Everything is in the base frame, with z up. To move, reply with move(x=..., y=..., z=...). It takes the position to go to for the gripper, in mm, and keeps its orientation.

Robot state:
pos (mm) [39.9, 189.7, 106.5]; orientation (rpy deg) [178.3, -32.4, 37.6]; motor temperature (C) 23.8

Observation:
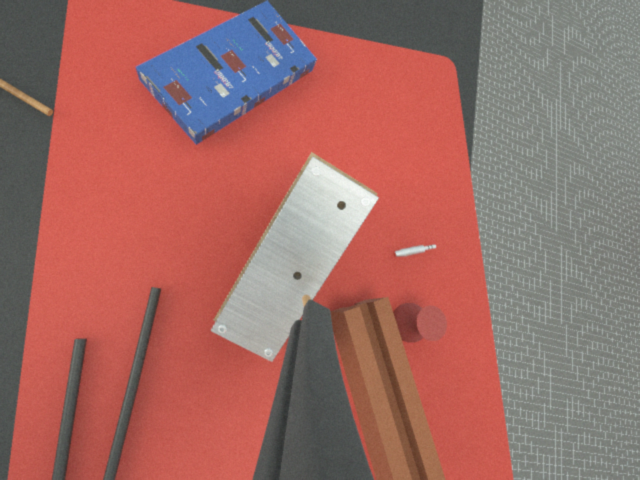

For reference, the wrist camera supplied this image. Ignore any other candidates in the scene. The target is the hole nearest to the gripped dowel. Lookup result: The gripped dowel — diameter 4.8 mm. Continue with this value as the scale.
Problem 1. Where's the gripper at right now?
[39.9, 189.7, 106.5]

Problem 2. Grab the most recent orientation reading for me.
[178.3, -32.4, 37.6]
